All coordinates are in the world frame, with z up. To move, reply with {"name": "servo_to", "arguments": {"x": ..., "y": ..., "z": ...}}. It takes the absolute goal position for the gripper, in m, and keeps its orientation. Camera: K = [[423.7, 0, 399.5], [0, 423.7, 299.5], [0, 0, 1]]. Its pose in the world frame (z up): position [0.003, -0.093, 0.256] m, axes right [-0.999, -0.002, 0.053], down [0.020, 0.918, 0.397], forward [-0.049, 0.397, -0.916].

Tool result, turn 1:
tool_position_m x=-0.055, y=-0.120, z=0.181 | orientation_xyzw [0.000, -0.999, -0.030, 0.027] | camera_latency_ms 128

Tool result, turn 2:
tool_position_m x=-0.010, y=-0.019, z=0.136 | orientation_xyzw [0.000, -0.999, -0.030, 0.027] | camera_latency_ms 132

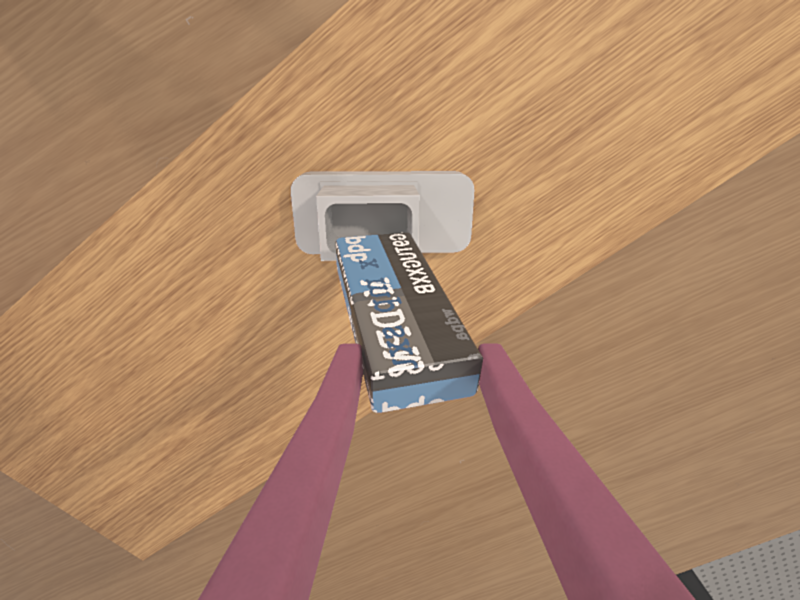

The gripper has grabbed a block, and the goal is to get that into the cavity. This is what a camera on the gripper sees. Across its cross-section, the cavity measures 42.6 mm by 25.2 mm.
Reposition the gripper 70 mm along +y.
{"name": "servo_to", "arguments": {"x": -0.010, "y": 0.051, "z": 0.136}}

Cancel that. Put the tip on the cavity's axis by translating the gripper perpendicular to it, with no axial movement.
{"name": "servo_to", "arguments": {"x": -0.008, "y": -0.026, "z": 0.136}}

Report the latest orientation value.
[0.000, -0.999, -0.030, 0.027]
